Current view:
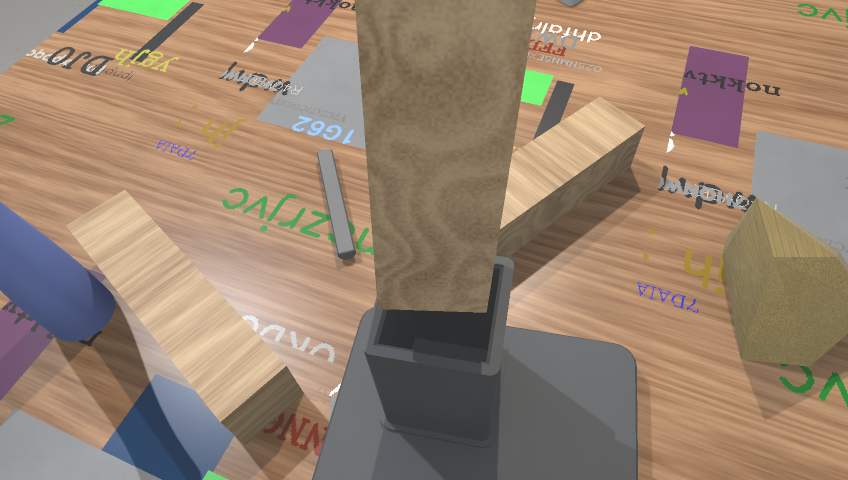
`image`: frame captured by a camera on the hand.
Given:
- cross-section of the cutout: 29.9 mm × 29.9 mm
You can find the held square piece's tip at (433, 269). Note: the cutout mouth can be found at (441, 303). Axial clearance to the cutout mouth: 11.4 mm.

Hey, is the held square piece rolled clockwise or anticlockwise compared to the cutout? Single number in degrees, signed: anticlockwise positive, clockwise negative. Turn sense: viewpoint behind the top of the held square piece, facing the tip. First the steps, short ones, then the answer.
Across its tip, its midline runs from (382, 267) to (484, 271)
Matched to the cutout, that would run from (383, 261) to (483, 278)
So it's rolled about 10° anticlockwise
So: +10

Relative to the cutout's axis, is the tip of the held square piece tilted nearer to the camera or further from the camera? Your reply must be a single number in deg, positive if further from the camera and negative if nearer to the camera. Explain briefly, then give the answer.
Tip at (433, 269)
50 mm back along its center line: (439, 112)
If it were straight, that would be at (423, 135)
The difference has a component of 23.9 px further from the camera
At about 3.4 px/mm, that's 23.9 / 3.4 = 7.0 mm
Its top leans asin(7.0 / 50) = 8° that way, so its tip points nearer to the camera
So: -8

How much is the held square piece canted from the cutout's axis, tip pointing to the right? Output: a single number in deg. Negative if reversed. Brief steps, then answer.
Tip at (433, 269)
50 mm back along its center line: (439, 112)
If it were straight, that would be at (423, 135)
The difference has a component of 17.5 px to the right
At about 4.91 px/mm, that's 17.5 / 4.91 = 3.6 mm
Its top leans asin(3.6 / 50) = 4° that way, so its tip points to the left
So: -4

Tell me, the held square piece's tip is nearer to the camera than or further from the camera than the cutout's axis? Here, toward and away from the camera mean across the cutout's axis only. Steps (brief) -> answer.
Tip at (433, 269), cutout at (441, 303)
Gap along the axis ≈ 11.4 mm
Pushed straight in, it lands at (434, 290)
Its miss has a component of 13.1 px further from the camera
Scale that way ≈ 3.05 px/mm
Offset = 13.1 / 3.05 = 4.3 mm
So: further
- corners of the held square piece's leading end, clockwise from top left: (386, 231), (482, 234), (486, 312), (377, 309)
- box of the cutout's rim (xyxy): [377, 252, 500, 360]
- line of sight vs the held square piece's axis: 41°
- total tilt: 9°
